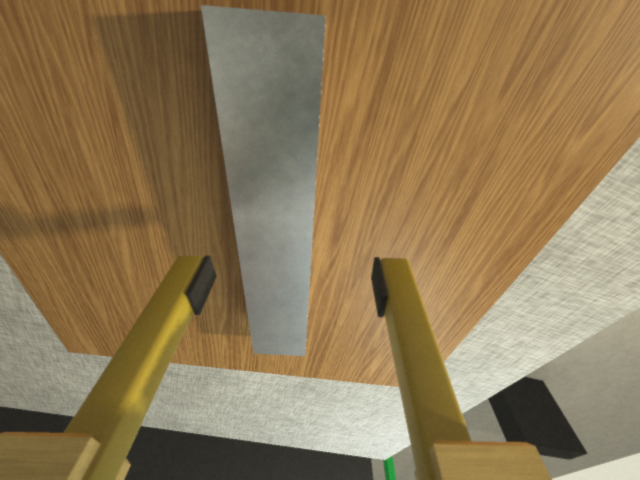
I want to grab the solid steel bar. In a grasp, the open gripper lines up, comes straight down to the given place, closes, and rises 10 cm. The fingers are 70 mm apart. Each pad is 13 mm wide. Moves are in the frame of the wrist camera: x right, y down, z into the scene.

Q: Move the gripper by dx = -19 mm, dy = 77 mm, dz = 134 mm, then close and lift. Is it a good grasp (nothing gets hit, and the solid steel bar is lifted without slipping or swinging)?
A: No

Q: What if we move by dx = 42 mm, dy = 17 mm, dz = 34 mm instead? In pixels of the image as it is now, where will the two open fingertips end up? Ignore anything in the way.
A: [311, 290] and [435, 291]

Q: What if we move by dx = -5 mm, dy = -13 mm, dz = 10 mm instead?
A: [211, 237] and [357, 238]

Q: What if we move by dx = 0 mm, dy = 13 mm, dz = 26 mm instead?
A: [232, 285] and [363, 287]

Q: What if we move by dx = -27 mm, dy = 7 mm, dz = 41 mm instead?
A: [194, 270] and [312, 272]
